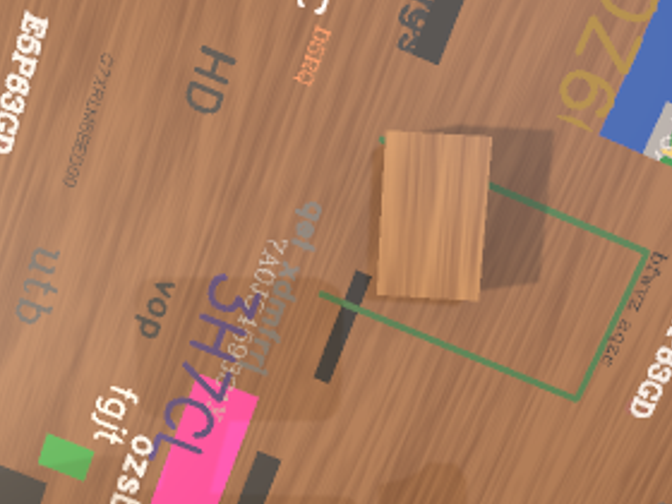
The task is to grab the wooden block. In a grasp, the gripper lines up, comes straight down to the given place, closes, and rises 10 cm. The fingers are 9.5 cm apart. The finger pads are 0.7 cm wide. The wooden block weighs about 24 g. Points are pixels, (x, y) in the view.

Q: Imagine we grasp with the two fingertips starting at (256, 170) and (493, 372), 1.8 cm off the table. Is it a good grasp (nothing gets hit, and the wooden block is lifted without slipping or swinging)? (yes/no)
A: no
